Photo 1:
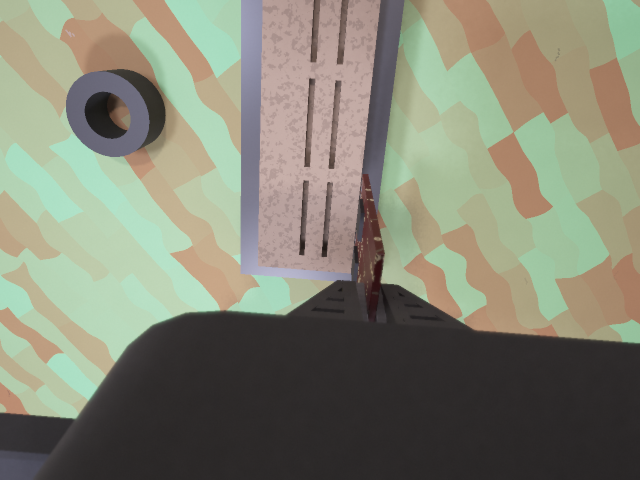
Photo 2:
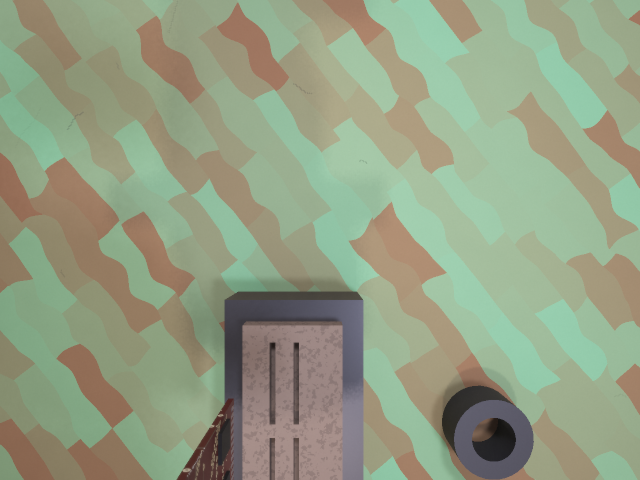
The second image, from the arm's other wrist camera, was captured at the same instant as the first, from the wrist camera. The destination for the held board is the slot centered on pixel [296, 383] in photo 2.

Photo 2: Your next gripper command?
Move the held board 13.8 mm to the right and 15.6 mm nearer to the camera. Then slide it straight in.
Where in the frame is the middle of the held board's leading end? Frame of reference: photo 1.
(360, 219)
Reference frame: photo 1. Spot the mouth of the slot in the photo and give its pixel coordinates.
(303, 219)
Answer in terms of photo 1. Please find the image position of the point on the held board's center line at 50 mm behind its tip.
(371, 315)
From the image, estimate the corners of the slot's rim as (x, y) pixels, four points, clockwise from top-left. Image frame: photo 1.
(303, 180), (309, 180), (304, 255), (299, 255)
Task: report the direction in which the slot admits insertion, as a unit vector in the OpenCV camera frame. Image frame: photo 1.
[0.03, -0.39, 0.92]
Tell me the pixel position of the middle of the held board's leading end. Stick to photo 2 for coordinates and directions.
(230, 446)
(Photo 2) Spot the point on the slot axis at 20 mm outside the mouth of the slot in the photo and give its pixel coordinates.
(292, 403)
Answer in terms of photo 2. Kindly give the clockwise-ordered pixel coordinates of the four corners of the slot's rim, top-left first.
(293, 342), (299, 342), (299, 424), (293, 424)
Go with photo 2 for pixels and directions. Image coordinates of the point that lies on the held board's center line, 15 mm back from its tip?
(219, 471)
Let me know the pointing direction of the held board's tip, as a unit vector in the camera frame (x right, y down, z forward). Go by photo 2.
[0.00, 0.03, 1.00]
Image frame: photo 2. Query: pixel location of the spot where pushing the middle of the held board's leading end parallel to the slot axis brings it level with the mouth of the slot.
(245, 414)
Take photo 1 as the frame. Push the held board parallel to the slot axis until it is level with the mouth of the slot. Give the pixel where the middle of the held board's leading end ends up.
(356, 194)
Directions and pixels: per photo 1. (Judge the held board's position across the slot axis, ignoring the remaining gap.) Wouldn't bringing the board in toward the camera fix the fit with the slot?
No
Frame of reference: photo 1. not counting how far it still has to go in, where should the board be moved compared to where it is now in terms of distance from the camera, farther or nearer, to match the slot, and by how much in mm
farther, 10.0 mm
